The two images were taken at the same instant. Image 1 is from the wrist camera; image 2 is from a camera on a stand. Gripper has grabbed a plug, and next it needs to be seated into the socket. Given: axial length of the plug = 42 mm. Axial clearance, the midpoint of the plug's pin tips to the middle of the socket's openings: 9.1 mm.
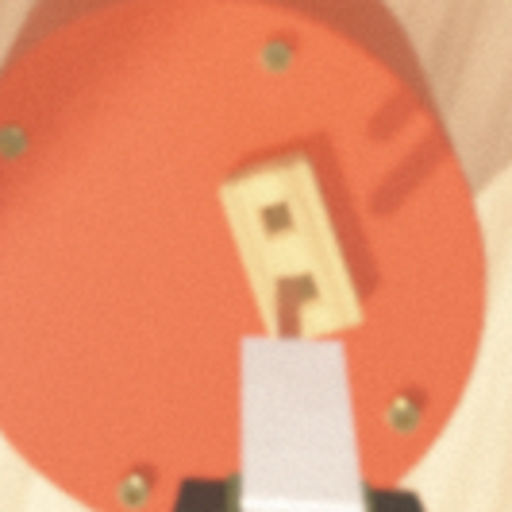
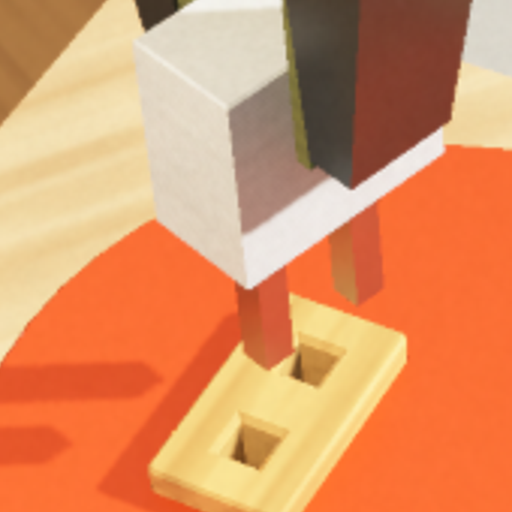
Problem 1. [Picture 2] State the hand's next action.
Turn the plug 19° counterclockwise, as seen from its rear end. Move the plug 4.3 mm left and 1.8 mm towards the camera. Then slide it straight in.
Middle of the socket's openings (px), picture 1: (291, 255)
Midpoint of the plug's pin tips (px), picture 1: (287, 326)
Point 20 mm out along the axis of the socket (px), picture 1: (298, 353)
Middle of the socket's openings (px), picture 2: (278, 400)
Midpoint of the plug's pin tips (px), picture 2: (314, 320)
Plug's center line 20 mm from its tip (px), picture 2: (300, 176)
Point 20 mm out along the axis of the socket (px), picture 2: (263, 262)
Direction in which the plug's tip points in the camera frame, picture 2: [0.09, 0.71, 0.70]
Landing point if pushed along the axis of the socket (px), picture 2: (320, 382)
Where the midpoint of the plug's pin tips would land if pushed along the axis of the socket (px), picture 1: (284, 283)
